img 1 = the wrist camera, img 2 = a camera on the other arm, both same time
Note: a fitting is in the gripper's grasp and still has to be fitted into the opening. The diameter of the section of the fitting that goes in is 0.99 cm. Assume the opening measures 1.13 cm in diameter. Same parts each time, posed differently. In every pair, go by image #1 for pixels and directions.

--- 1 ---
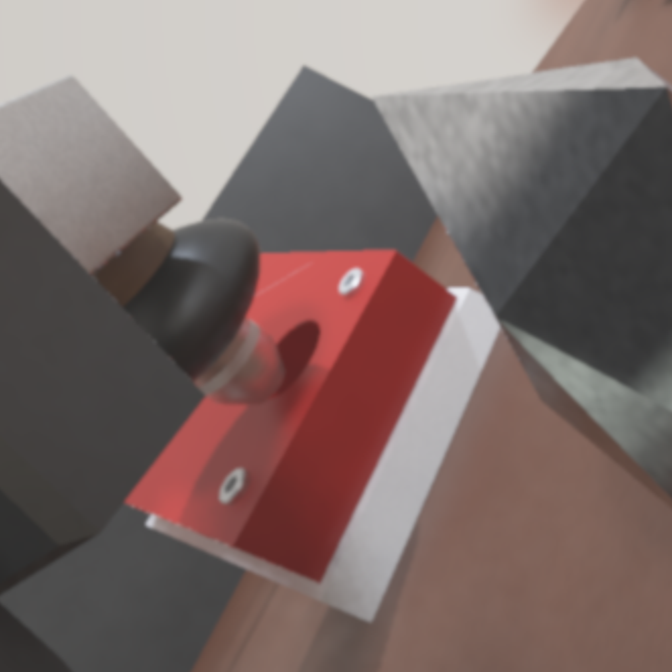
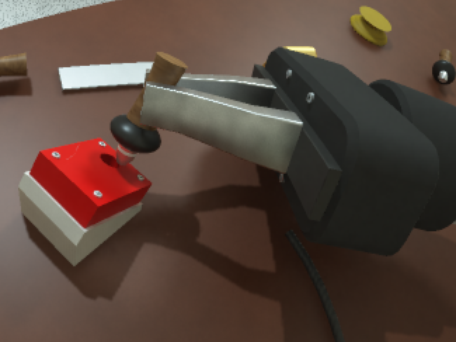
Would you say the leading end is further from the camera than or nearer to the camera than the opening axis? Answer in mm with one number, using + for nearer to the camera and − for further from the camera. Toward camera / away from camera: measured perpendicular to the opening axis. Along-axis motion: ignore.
+3
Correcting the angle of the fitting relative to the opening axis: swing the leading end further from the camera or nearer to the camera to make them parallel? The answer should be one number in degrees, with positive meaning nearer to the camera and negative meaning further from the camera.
-2
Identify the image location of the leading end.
[269, 385]

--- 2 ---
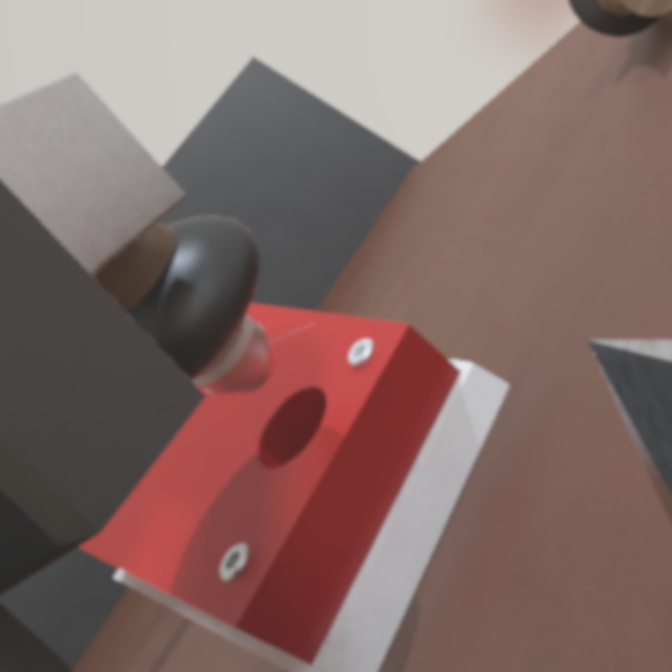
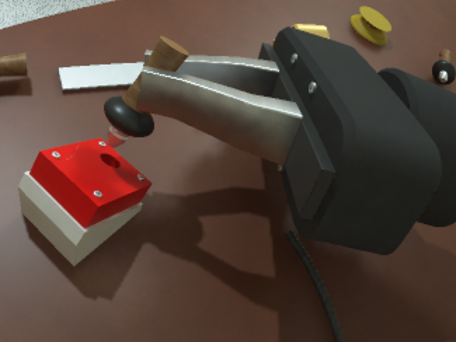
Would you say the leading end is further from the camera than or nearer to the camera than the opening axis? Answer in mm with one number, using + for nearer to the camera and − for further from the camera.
-2
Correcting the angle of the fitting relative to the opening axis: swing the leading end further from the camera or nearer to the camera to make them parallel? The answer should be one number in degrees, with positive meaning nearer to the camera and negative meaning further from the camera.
+1
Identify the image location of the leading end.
[258, 373]

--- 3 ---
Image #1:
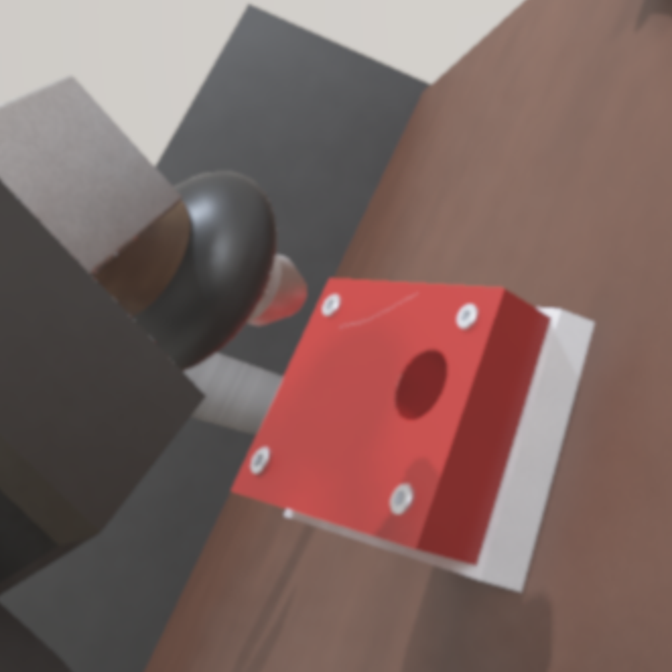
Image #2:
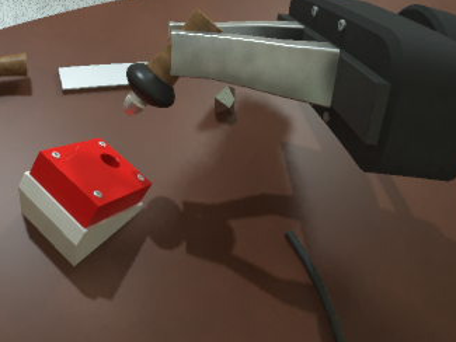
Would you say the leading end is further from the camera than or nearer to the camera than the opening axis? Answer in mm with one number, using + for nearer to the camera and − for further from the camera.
-4
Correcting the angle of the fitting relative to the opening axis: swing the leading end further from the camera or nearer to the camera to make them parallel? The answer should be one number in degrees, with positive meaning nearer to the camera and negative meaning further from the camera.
+8
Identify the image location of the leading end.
[293, 296]

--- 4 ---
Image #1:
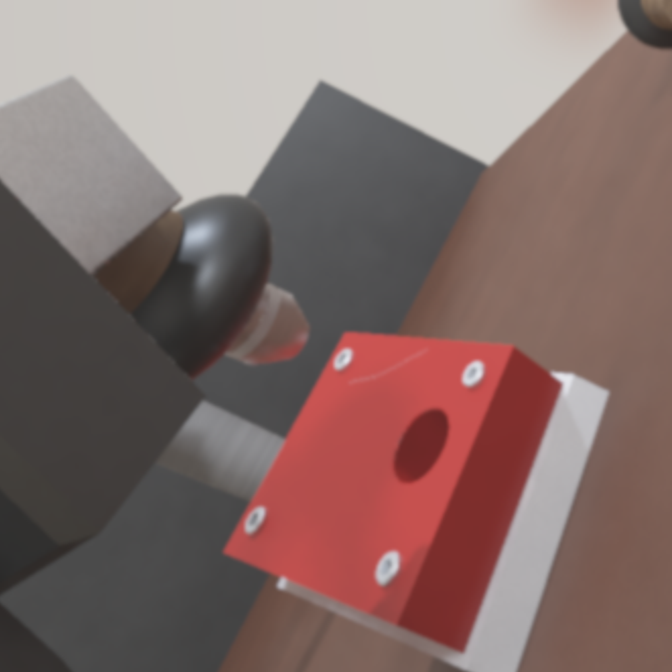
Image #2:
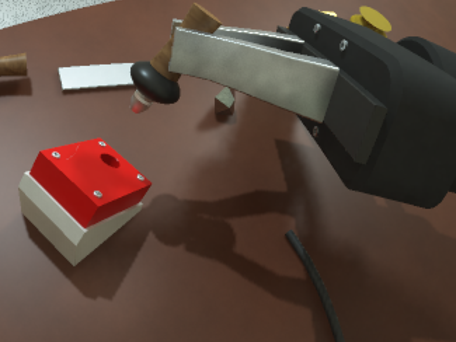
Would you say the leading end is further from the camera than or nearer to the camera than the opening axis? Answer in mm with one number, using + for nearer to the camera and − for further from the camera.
0
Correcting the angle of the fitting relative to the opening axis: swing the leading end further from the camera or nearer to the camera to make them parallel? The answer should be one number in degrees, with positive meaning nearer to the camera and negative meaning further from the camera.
+2
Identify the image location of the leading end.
[295, 340]

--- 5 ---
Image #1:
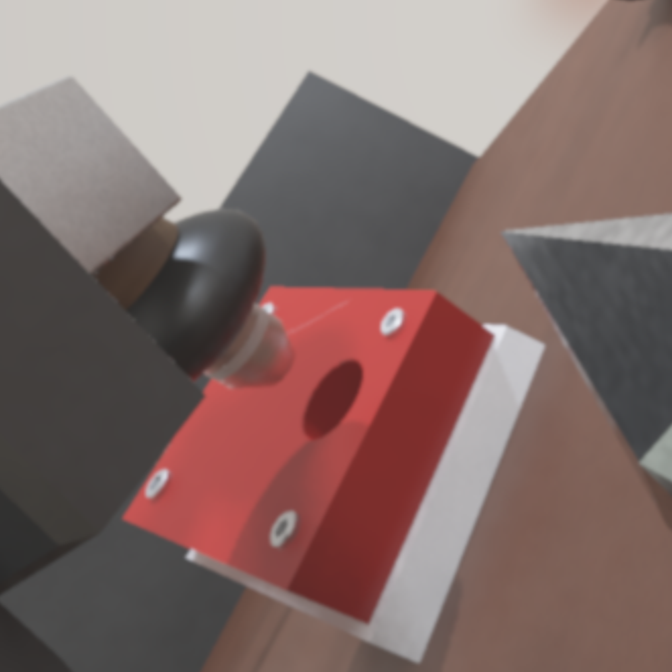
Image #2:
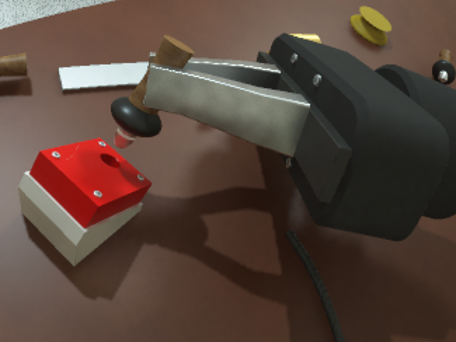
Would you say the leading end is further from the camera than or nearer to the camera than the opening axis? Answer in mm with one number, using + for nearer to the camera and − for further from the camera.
0
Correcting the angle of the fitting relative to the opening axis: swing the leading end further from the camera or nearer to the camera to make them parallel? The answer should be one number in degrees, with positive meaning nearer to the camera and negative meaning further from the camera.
0
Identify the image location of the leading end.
[280, 367]
